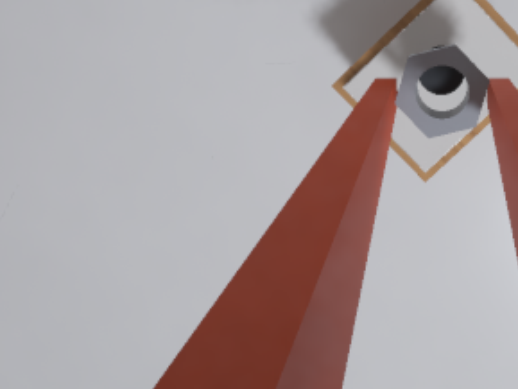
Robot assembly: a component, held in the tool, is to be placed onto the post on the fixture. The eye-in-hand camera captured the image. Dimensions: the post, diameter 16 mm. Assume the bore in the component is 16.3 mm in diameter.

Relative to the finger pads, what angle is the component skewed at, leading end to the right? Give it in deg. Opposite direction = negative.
0
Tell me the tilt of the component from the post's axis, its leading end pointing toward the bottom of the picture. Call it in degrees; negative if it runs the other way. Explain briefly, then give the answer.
Leading end at (442, 86)
10 mm back along its center line: (442, 90)
If it were straight, that would be at (442, 90)
The difference has a component of 0.1 px toward the top of the picture
At about 3.21 px/mm, that's 0.1 / 3.21 = 0.0 mm
Its rear end leans asin(0.0 / 10) = 0° that way
=> 0
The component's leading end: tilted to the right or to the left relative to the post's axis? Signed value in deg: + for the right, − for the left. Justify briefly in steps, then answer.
Leading end at (442, 86)
10 mm back along its center line: (442, 90)
If it were straight, that would be at (442, 90)
The difference has a component of 0.1 px to the left
At about 3.24 px/mm, that's 0.1 / 3.24 = 0.0 mm
Its rear end leans asin(0.0 / 10) = 0° that way
=> 0
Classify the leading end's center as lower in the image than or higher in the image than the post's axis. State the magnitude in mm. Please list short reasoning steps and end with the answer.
Leading end at (442, 86), post at (441, 72)
Gap along the axis ≈ 0.2 mm
Pushed straight on, it lands at (442, 86)
Its miss has a component of 14.2 px toward the bottom of the picture
Scale that way ≈ 3.01 px/mm
Offset = 14.2 / 3.01 = 4.7 mm
=> Lower, 4.7 mm
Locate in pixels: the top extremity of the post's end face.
(441, 50)
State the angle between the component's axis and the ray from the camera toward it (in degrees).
7°
